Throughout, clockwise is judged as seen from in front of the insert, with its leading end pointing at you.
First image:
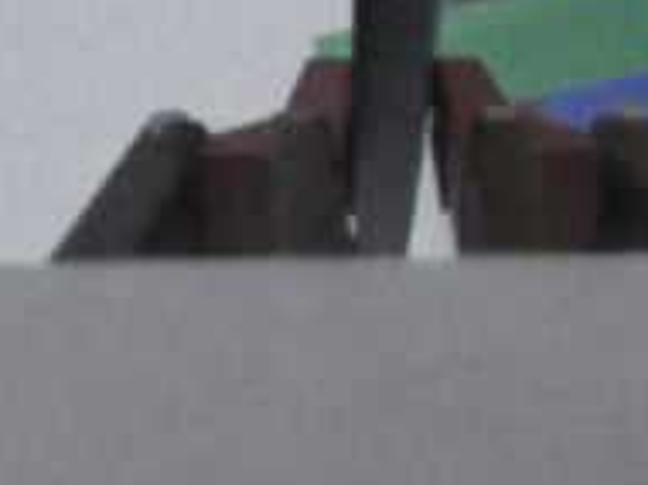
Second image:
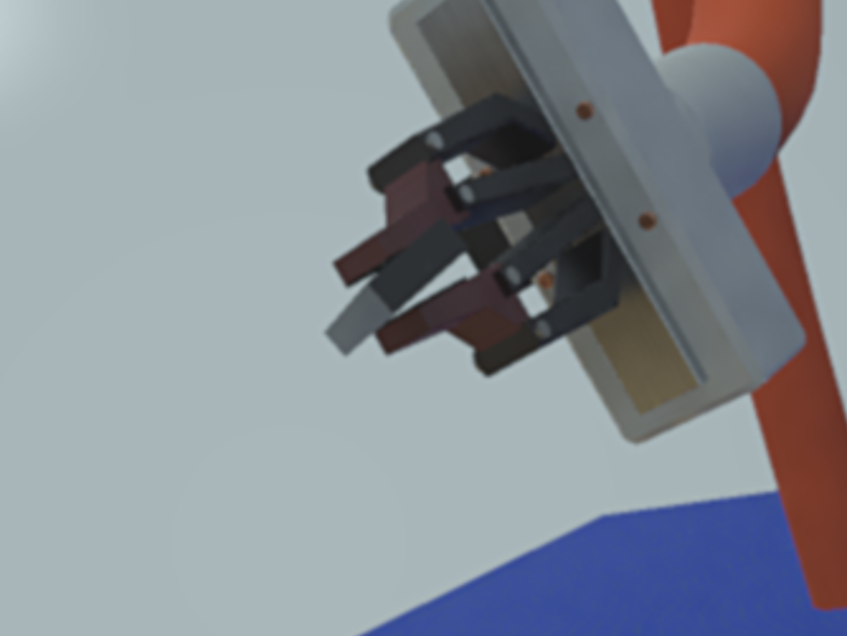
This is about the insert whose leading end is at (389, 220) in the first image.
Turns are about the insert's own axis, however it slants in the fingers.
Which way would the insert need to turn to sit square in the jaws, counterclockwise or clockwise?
Clockwise
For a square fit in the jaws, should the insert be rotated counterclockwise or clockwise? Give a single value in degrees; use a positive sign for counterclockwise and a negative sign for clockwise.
-11
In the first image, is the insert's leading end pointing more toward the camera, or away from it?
Away
